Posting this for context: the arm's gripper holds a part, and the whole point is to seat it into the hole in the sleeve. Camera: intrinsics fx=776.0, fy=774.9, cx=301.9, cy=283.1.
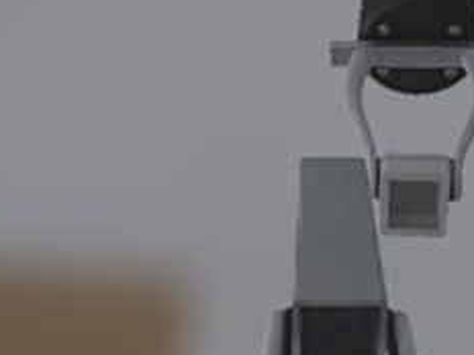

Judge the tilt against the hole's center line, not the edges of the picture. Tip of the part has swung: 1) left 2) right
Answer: 1
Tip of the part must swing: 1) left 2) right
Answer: 2
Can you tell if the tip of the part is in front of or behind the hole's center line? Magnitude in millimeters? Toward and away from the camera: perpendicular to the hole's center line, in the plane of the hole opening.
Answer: 23.0 mm in front
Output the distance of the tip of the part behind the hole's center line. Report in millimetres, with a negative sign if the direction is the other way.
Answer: -23.0
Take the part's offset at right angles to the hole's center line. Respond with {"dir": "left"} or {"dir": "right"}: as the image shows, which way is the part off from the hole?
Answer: {"dir": "left"}
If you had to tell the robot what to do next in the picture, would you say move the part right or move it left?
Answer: I'd say move it right.
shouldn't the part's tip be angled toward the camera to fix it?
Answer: no
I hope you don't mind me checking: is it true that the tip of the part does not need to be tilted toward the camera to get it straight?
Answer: Yes
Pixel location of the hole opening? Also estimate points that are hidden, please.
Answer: (414, 205)
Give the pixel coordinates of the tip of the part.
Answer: (332, 188)
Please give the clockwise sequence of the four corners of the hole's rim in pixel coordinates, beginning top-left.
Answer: (389, 179), (442, 181), (438, 230), (387, 228)
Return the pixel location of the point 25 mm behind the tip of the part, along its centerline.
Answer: (334, 222)
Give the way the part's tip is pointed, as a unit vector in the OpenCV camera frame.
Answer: [0.02, -0.49, 0.87]
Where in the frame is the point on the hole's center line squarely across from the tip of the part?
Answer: (414, 269)
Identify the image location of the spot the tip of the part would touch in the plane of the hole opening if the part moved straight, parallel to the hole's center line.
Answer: (348, 139)
